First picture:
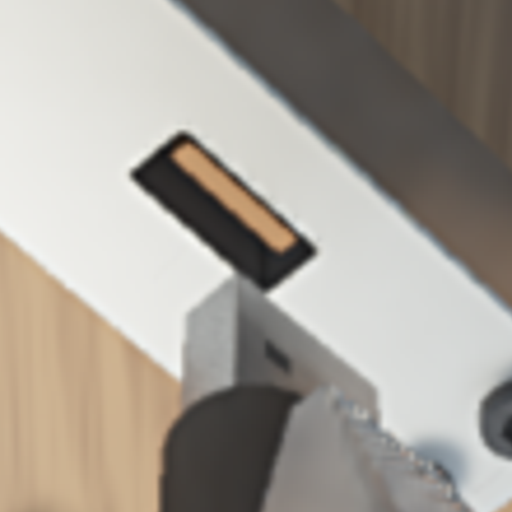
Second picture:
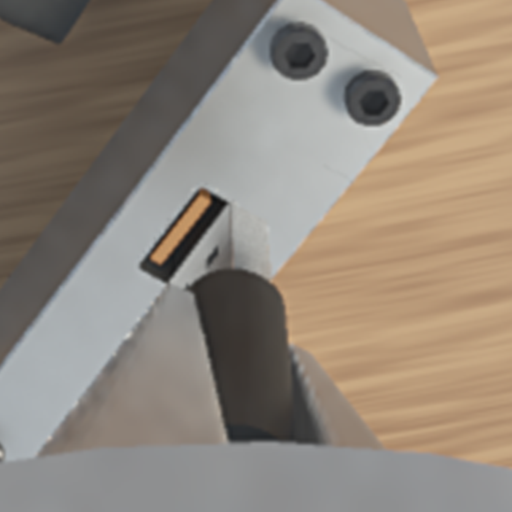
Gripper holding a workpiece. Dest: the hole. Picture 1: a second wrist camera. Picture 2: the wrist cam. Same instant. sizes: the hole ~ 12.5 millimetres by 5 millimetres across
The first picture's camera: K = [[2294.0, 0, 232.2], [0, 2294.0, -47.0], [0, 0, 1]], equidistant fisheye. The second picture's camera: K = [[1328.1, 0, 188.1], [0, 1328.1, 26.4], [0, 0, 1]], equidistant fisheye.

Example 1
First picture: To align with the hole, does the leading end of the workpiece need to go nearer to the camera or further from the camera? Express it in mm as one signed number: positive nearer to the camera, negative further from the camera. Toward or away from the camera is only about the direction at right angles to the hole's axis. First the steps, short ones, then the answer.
The first picture: tip at x=282, y=351, hole at x=224, y=213
The second picture: tip at x=216, y=253, hole at x=187, y=238
Let g be the gap along the axis, d the offset away from the first picture's camera, and s the offset to the right in the first picture
s ≈ 3.1 mm
In the first picture it looks 8.2 mm out along the axis: 0.54 g + 0.84 d - 0.02 s = 8.2
In the second picture it looks 1.6 mm out along the axis: 0.52 g - 0.21 d - 0.83 s = 1.6
Solving: g = 9.5 mm, d = 3.7 mm
Answer: 3.7
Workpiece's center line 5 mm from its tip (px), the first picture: x=283, y=401
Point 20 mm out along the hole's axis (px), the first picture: x=230, y=412
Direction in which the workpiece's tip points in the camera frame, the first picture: [0.01, -0.41, 0.91]
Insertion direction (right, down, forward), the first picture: [-0.02, -0.44, 0.90]
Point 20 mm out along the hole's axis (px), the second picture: x=189, y=347
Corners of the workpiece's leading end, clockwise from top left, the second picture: x=230, y=200, x=268, y=220, x=204, y=303, x=166, y=284
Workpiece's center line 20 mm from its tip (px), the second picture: x=218, y=379
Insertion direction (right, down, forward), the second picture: [-0.01, -0.38, 0.92]
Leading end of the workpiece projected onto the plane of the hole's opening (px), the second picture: x=214, y=206
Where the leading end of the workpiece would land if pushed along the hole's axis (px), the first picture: x=276, y=263

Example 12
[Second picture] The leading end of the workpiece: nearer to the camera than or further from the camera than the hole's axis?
Nearer

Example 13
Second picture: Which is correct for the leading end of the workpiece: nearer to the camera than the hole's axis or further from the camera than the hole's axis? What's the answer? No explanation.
Nearer
